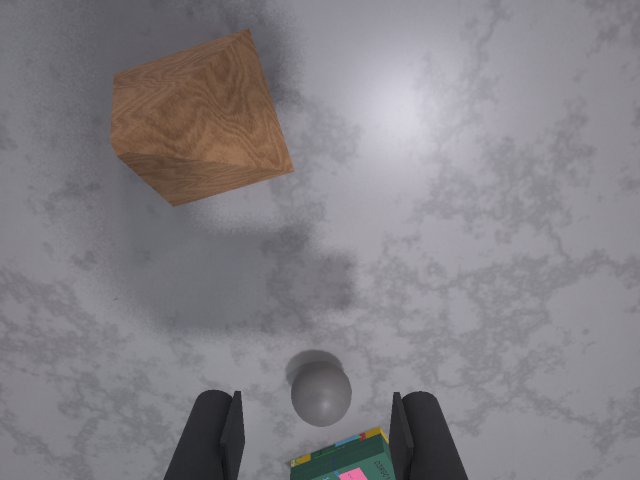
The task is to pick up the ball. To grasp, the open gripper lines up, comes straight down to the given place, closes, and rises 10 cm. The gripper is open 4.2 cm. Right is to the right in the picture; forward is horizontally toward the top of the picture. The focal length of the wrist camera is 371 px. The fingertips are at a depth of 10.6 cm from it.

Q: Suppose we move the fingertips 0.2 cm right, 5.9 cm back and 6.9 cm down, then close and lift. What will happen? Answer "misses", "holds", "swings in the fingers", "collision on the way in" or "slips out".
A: holds

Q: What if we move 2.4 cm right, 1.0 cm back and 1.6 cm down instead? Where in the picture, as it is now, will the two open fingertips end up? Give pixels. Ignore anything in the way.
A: (326, 401) and (452, 402)

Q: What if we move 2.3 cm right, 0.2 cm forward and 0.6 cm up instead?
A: (323, 429) and (479, 430)

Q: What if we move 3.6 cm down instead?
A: (261, 339) and (373, 339)

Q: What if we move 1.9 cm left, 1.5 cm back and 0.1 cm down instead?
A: (185, 450) and (323, 451)

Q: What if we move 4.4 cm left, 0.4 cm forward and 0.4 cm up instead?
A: (78, 418) and (233, 419)
